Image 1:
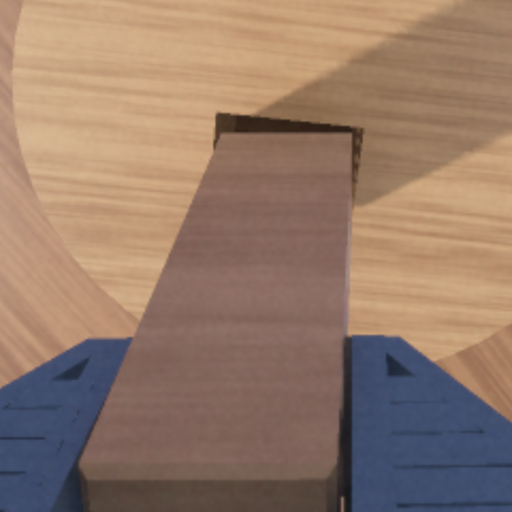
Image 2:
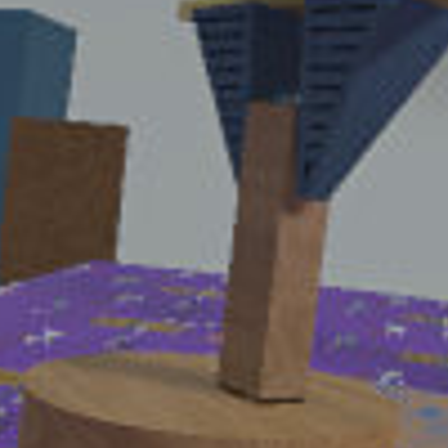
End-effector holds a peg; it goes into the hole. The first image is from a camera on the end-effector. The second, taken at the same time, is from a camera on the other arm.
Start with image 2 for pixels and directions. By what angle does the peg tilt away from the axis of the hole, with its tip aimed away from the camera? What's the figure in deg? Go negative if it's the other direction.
+1
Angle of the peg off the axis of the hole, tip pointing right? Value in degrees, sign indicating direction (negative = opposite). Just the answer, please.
-1
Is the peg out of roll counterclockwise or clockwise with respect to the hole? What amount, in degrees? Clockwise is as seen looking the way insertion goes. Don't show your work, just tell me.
Counterclockwise, 7°
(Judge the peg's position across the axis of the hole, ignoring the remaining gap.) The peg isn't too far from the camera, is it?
Yes, it is.
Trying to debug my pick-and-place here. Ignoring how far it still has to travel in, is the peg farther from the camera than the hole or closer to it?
Farther
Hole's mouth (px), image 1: x=285, y=169
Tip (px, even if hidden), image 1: x=288, y=173
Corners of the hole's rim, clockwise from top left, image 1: x=216, y=112, x=364, y=127, x=351, y=225, x=207, y=211
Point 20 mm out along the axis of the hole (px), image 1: x=275, y=227
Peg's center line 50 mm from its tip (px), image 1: x=249, y=359
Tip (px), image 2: x=260, y=391
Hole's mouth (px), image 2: x=260, y=393
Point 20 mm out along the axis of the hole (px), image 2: x=267, y=318
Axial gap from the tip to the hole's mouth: 0 mm
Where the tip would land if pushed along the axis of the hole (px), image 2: x=260, y=393
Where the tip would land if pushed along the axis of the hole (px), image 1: x=288, y=172
